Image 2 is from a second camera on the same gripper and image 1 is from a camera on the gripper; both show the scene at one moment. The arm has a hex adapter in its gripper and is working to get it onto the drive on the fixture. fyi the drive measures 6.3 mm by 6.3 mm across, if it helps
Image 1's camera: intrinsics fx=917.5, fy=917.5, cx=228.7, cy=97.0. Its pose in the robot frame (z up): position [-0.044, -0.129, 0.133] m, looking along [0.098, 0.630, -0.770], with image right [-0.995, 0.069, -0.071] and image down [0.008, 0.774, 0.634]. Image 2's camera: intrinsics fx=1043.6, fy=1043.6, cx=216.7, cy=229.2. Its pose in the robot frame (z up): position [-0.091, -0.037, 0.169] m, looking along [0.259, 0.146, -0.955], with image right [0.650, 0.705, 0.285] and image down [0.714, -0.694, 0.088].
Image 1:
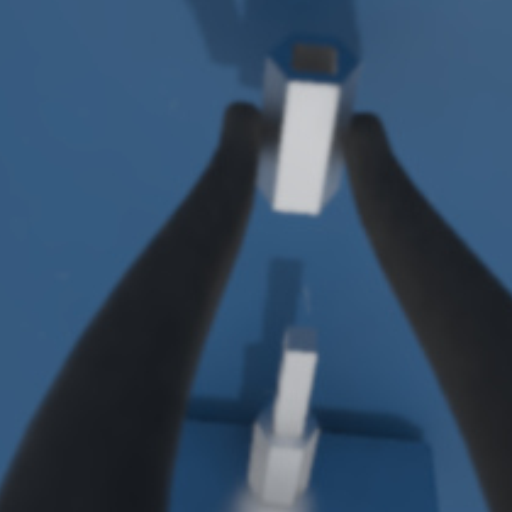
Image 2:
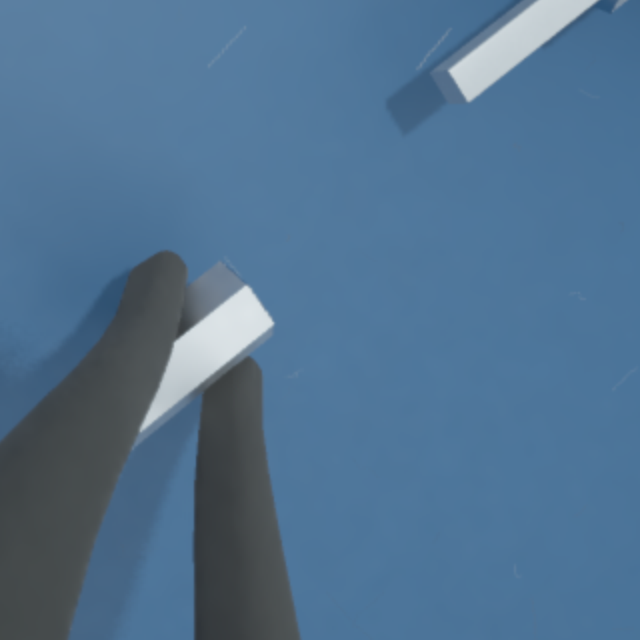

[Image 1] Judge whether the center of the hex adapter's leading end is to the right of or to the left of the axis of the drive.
Left
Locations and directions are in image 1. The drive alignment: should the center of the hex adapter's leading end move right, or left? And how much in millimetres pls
Right, 5.3 mm
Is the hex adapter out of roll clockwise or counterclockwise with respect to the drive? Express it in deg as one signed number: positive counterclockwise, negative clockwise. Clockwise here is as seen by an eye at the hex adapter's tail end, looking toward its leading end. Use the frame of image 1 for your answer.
0
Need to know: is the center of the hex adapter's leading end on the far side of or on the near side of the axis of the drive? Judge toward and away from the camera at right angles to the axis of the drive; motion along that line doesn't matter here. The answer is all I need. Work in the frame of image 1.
Near side
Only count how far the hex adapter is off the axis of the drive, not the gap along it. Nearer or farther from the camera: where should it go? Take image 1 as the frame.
farther
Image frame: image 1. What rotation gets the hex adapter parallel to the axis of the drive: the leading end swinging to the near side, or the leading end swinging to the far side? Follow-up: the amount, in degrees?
0 deg
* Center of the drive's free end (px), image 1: [301, 339]
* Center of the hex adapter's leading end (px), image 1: [296, 185]
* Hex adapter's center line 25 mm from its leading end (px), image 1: [312, 70]
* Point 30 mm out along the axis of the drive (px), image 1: [318, 241]
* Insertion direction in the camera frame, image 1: [-0.05, 0.77, 0.64]
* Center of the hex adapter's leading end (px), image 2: [248, 297]
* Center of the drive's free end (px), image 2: [448, 87]
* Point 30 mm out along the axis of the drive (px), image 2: [305, 199]
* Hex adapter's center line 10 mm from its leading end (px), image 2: [196, 338]
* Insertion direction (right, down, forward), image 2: [0.78, -0.60, 0.18]
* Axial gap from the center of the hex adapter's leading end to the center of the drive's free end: 46.7 mm
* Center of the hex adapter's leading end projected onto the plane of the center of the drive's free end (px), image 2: [475, 116]
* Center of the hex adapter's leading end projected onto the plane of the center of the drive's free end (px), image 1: [273, 349]
